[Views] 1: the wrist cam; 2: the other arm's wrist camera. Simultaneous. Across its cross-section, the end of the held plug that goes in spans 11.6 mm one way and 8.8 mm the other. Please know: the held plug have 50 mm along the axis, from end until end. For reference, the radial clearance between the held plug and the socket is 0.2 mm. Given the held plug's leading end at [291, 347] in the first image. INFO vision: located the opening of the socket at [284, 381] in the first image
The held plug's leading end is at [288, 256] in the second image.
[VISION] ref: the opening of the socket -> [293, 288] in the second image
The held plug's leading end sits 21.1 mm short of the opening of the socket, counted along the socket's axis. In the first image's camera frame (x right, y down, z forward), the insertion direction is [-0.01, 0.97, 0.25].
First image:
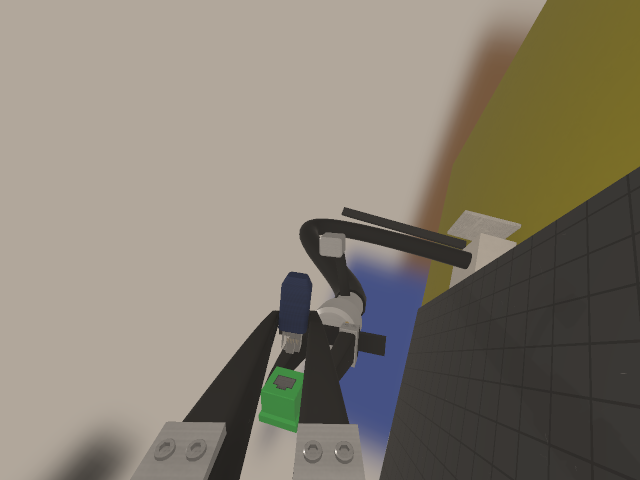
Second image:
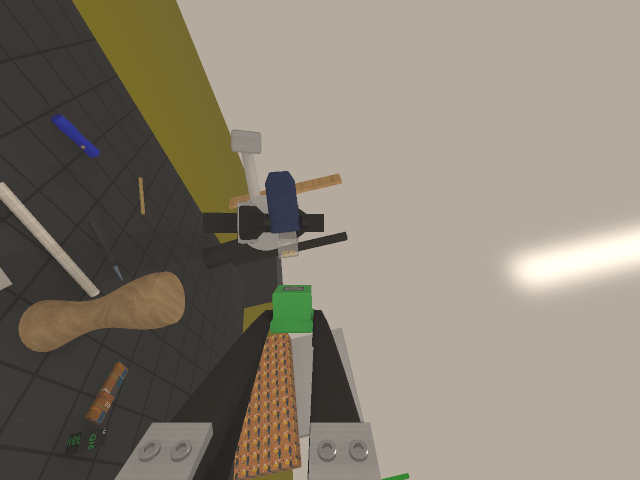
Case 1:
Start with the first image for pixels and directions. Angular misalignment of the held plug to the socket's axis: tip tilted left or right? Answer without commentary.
Left
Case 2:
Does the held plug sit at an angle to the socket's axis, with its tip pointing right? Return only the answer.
No
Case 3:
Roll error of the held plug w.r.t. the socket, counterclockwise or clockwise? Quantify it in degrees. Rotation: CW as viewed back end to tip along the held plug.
11° counterclockwise
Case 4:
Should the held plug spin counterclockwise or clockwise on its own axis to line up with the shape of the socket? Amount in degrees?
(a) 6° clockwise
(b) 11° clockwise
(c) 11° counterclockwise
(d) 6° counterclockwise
b
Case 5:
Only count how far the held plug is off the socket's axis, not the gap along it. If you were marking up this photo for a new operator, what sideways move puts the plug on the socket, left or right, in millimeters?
Left, 4.6 mm
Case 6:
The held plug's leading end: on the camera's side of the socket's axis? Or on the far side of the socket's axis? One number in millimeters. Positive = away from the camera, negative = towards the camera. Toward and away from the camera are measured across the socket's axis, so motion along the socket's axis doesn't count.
4.7
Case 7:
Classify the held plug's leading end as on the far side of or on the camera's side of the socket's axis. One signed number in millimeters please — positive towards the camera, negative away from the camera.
-4.7
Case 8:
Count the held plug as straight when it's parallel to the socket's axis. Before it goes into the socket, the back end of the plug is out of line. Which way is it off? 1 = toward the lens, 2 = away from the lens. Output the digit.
1
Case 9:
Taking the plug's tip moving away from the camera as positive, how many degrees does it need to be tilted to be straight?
-3°
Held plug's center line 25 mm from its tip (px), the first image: [294, 313]
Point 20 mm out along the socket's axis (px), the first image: [283, 354]
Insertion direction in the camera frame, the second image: [0.00, 1.00, 0.06]
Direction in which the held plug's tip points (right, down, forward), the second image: [0.11, 0.99, 0.06]
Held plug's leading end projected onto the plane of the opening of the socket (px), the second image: [288, 291]
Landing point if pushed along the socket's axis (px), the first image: [291, 375]
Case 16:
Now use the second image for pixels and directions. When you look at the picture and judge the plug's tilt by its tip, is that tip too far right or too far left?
The tip is too far right.
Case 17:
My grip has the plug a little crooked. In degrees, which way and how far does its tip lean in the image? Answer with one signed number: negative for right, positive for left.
-6°
